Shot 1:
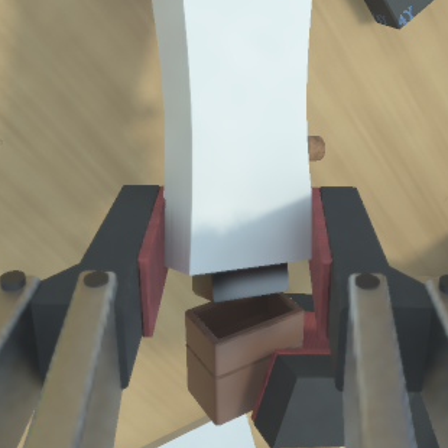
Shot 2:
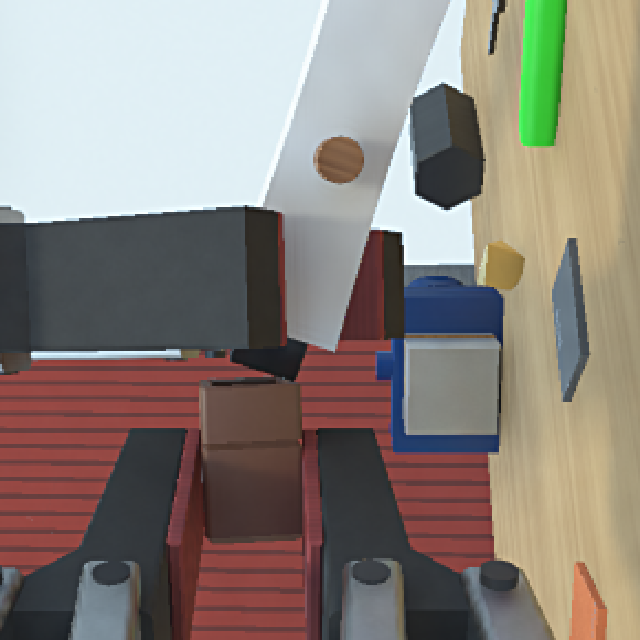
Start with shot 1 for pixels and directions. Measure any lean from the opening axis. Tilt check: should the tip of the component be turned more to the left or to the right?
left

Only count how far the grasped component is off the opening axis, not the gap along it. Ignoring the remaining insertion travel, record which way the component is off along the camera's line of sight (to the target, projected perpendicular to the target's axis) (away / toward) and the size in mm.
Away, 2.3 mm

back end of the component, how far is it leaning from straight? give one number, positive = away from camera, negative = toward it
+21.9°

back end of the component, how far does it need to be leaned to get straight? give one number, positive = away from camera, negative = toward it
-21.9°

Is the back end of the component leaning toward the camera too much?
No

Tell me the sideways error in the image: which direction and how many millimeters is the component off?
Left, 1.0 mm

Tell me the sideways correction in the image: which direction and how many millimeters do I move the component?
Right, 1.0 mm
